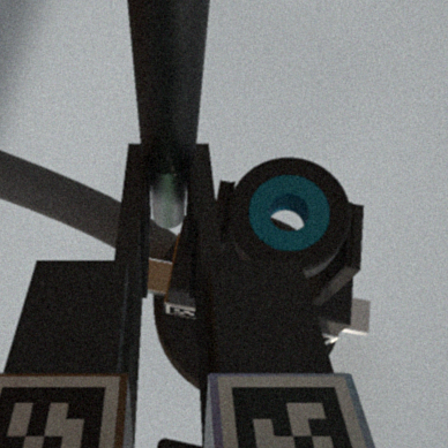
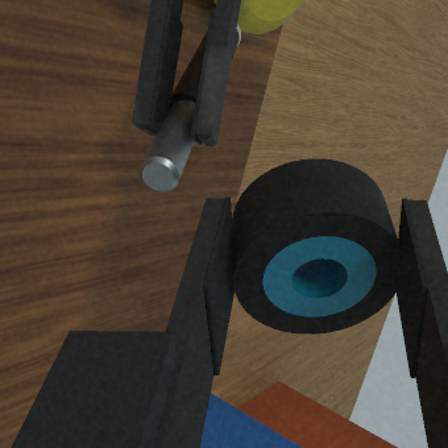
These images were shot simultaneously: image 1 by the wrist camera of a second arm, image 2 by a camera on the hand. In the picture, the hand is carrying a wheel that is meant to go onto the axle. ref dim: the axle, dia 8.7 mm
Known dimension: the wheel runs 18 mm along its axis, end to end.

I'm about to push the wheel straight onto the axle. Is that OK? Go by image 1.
No. Tilt the wheel's tail end 7° left and 9° toward the camera, pivoting on its leading end. Move the wheel 31.5 mm left and 11.6 mm toward the camera. Then guide it straight on.
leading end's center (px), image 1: [288, 212]
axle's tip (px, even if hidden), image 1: [168, 215]
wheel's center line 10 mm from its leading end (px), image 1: [286, 221]
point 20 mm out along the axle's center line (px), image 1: [168, 240]
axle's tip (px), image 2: [158, 176]
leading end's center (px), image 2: [309, 221]
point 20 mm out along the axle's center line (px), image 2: [134, 226]
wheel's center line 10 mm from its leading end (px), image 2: [315, 252]
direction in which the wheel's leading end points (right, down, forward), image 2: [-0.11, -0.68, 0.73]
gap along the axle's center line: 3.3 mm
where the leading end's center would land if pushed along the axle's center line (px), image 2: [309, 213]
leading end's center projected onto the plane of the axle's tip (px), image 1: [291, 207]
